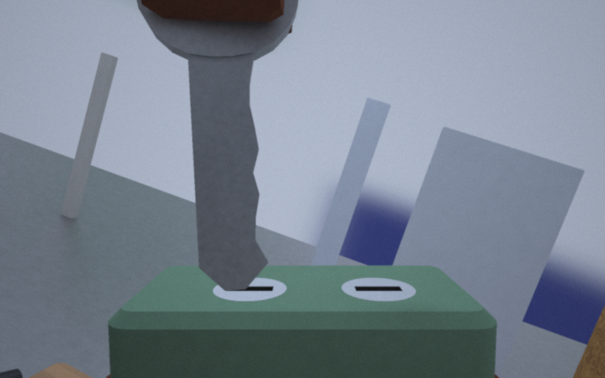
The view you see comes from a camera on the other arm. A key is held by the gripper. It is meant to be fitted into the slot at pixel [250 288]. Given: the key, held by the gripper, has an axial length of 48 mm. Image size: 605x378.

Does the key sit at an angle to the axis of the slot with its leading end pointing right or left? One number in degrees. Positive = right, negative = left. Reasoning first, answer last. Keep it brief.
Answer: Leading end at (235, 288)
30 mm back along its center line: (222, 47)
If it were straight, that would be at (232, 38)
The difference has a component of 10.7 px left
At about 8.37 px/mm, that's 10.7 / 8.37 = 1.3 mm
Its rear end leans asin(1.3 / 30) = 2° that way, so its leading end points right
=> 2

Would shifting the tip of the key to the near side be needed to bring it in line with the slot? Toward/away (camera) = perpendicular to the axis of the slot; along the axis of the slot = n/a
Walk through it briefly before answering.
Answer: Leading end at (235, 288), slot at (250, 288)
Gap along the axis ≈ 10.1 mm
Pushed straight in, it lands at (236, 366)
Its miss has a component of 73.5 px to the near side
Scale that way ≈ 2.41 px/mm
Offset = 73.5 / 2.41 = 30.5 mm
=> no

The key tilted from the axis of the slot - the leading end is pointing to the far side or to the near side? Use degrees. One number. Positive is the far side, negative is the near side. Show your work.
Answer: If it were straight, the key would be seen about 72° from end-on
It's seen about 79° from end-on
Its rear end leans 79 - 72 = 7° to the far side, so its leading end points to the near side
=> -7

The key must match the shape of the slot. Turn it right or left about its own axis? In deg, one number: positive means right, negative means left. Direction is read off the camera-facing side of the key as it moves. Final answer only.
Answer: -6
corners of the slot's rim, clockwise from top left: (228, 286), (273, 286), (272, 291), (225, 291)
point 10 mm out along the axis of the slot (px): (249, 238)
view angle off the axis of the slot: 72°
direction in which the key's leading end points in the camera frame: [0.06, 1.00, -0.02]
